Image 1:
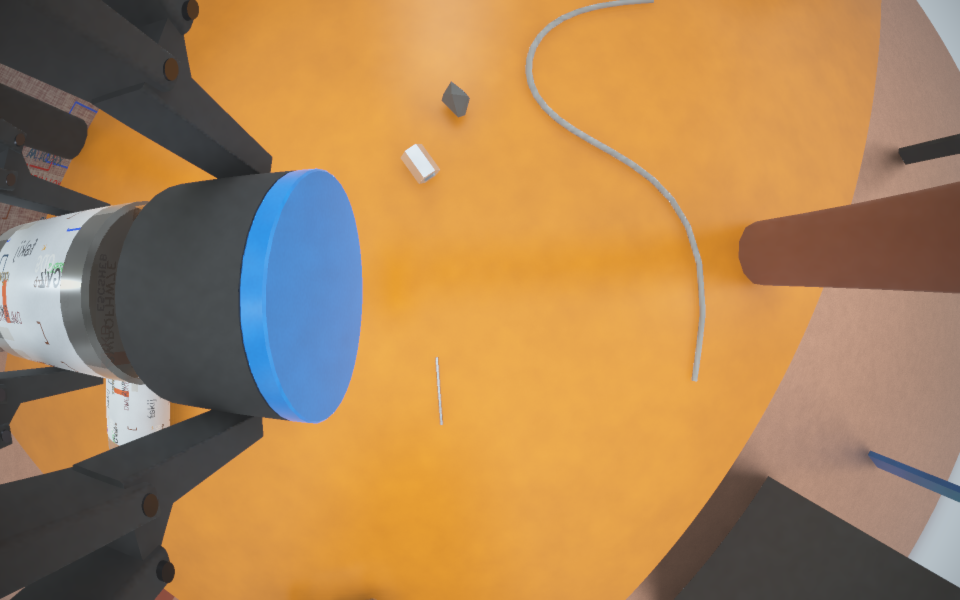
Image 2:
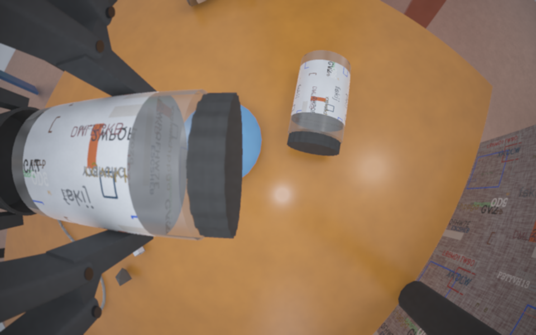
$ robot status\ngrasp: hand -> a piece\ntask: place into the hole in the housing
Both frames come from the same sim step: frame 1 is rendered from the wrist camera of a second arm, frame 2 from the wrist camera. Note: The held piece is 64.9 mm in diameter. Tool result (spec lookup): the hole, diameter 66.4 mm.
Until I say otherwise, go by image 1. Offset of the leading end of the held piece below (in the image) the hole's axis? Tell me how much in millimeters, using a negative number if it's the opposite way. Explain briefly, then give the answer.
Leading end at (152, 293), hole at (193, 294)
Gap along the axis ≈ 23.2 mm
Pushed straight in, it lands at (198, 293)
Its miss has a component of 0.4 px up in the image
Scale that way ≈ 3.1 px/mm
Offset = 0.4 / 3.1 = 0.1 mm
Answer: -0.1
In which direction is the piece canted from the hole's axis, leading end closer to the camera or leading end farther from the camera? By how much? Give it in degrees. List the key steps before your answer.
Leading end at (152, 293)
50 mm back along its center line: (79, 291)
If it were straight, that would be at (79, 291)
The difference has a component of 0.0 px closer to the camera
At about 1.71 px/mm, that's 0.0 / 1.71 = 0.0 mm
Its tail end leans asin(0.0 / 50) = 0° that way
Answer: 0°
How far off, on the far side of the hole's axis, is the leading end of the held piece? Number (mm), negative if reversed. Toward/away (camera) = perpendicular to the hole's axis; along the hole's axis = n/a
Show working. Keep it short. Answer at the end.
Image 1: leading end at (152, 293), hole at (193, 294)
Image 2: leading end at (51, 162), hole at (30, 161)
Let g be the gap along the axis, d the offset away from image 1's camera, and s the offset downward in image 1
s ≈ -0.1 mm
In image 1 it looks 15.8 mm out along the axis: 0.76 g - 0.65 d = 15.8
In image 2 it looks 14.9 mm out along the axis: 0.54 g + 0.84 d + 0.06 s = 14.9
Solving: g = 23.2 mm, d = 2.8 mm
Answer: 2.8
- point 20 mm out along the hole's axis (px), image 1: (153, 293)
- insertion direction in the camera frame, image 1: [1.00, 0.02, -0.01]
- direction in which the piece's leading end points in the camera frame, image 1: [1.00, 0.02, -0.01]
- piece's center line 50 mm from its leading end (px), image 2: (109, 163)
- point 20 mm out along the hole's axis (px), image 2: (45, 161)
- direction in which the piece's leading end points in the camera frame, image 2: [-1.00, -0.02, -0.02]
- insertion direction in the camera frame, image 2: [-1.00, -0.02, -0.02]
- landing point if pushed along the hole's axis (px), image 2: (33, 161)
